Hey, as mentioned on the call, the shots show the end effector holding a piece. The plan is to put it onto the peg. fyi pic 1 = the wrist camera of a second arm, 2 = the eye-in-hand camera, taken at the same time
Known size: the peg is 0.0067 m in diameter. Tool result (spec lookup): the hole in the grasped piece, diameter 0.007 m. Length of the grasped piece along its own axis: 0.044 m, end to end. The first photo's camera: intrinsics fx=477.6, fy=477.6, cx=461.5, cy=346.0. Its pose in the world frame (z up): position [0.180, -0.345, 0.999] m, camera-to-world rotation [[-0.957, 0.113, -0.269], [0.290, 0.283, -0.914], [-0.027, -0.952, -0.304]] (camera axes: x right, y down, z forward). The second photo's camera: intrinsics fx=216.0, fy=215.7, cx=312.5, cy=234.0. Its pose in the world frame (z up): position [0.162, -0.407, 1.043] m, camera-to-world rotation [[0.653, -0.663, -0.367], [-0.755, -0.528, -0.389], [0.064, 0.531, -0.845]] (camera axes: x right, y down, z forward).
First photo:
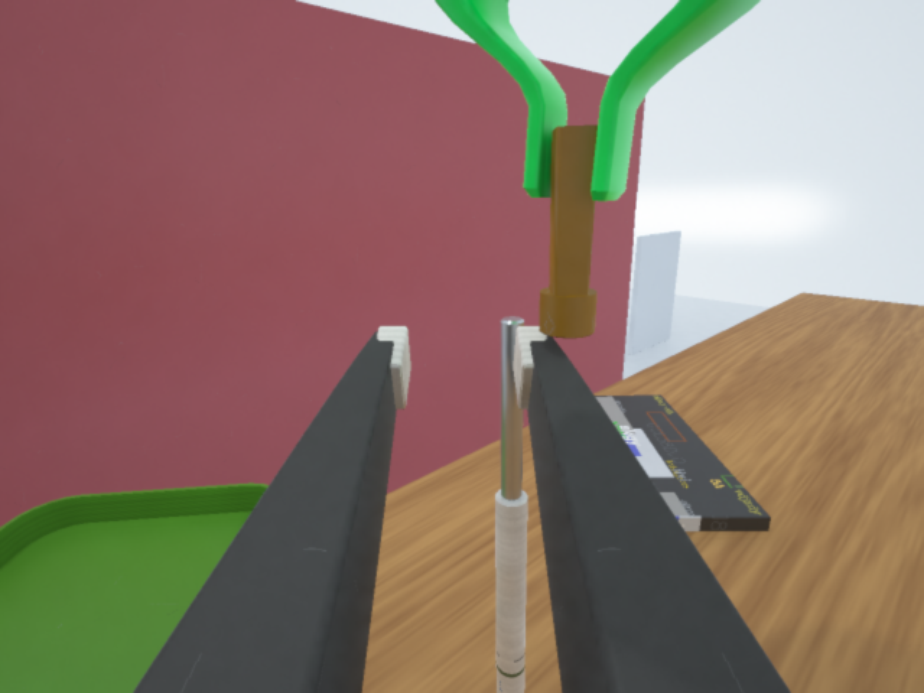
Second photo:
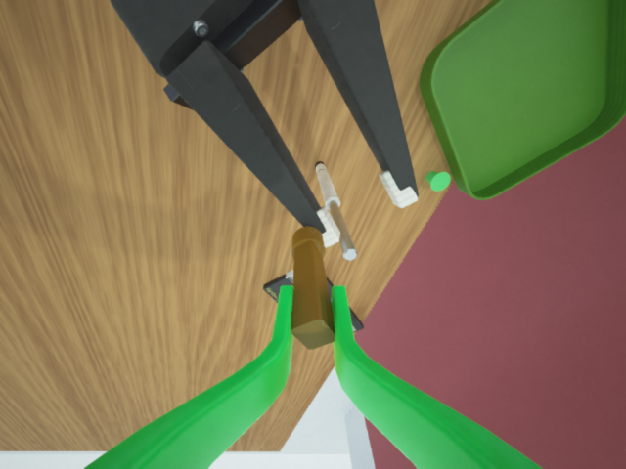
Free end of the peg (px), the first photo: x=512, y=318
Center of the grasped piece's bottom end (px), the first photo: x=566, y=330
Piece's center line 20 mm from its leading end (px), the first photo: x=570, y=244
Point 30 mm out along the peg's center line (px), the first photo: x=512, y=206
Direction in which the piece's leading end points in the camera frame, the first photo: [0.03, 0.95, 0.30]
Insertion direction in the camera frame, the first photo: [0.03, 0.95, 0.30]
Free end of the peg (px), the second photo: x=350, y=255
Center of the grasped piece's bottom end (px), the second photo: x=307, y=239
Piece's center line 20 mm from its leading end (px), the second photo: x=309, y=271
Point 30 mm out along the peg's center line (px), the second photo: x=369, y=309
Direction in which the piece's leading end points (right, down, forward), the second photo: [-0.06, -0.53, 0.85]
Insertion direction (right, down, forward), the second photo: [-0.06, -0.53, 0.84]
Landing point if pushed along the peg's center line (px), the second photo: x=307, y=236
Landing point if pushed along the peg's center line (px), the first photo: x=566, y=338
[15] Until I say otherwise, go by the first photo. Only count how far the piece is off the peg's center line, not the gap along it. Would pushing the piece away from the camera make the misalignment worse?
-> No
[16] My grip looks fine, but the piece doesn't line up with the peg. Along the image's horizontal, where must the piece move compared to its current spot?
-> To the left of it.
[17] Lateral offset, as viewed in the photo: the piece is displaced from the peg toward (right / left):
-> Right
